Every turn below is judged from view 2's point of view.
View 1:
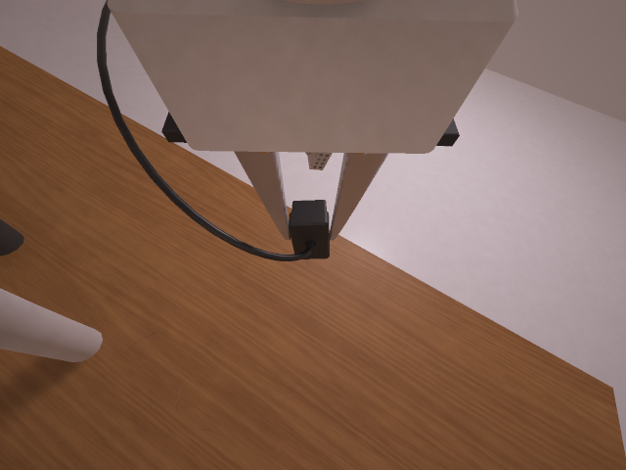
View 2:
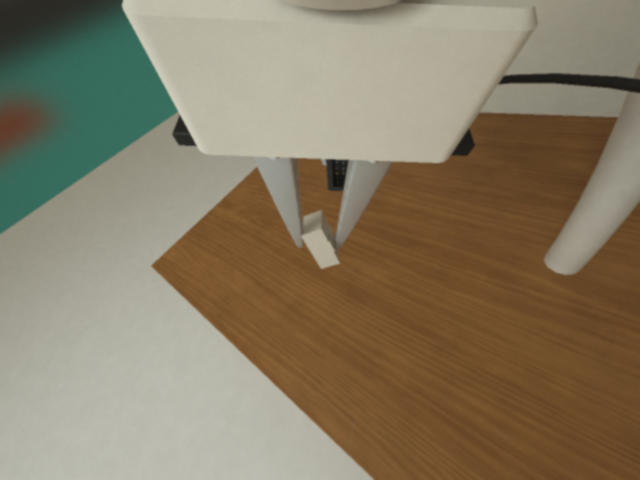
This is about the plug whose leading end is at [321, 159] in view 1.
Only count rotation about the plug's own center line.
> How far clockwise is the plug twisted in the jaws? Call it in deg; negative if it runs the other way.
-25
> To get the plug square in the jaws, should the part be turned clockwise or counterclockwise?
clockwise
